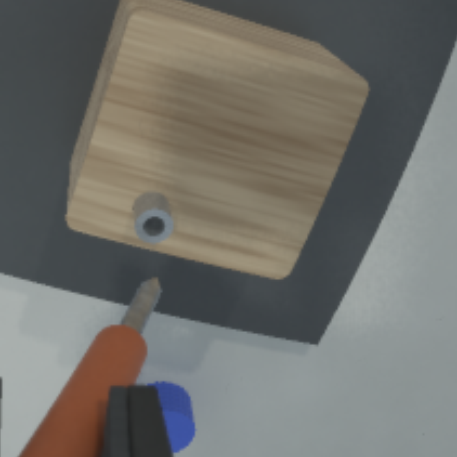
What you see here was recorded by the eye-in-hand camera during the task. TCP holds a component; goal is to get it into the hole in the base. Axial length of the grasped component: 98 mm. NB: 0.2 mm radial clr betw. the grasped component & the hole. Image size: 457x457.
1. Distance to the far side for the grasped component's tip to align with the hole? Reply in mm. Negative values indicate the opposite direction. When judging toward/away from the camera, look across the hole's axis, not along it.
-10.6
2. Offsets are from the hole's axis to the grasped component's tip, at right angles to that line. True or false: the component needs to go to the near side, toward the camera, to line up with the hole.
True
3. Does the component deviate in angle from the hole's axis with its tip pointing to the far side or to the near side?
Far side
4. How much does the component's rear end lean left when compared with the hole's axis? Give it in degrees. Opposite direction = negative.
13
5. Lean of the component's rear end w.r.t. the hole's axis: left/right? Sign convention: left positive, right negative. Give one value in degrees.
13
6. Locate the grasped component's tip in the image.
(155, 279)
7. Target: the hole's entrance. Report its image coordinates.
(154, 226)
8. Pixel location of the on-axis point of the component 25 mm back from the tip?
(134, 321)
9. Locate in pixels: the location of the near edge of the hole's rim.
(152, 216)
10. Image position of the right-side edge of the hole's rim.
(165, 224)
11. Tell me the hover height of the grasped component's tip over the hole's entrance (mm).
6.8 mm
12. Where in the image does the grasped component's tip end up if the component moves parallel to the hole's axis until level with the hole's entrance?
(153, 264)
